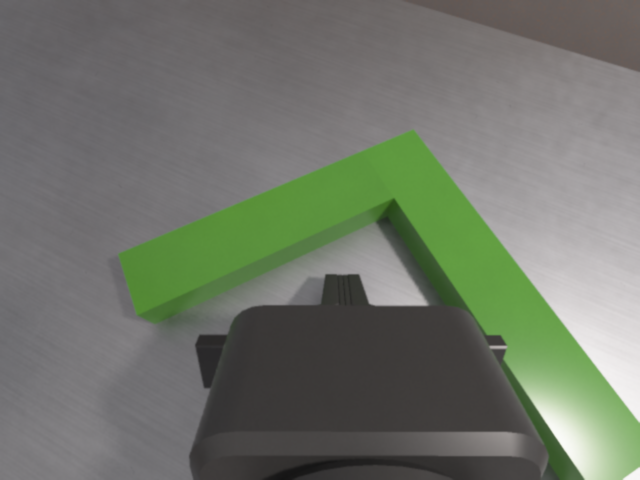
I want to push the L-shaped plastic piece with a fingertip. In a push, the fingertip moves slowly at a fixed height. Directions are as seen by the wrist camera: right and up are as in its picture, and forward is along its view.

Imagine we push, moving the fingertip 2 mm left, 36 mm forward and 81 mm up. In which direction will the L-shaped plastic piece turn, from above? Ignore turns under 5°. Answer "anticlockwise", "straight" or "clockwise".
clockwise

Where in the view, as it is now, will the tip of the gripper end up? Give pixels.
(333, 125)

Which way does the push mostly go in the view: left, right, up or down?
up

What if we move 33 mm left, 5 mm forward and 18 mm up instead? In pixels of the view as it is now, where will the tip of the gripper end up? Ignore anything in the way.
(268, 241)
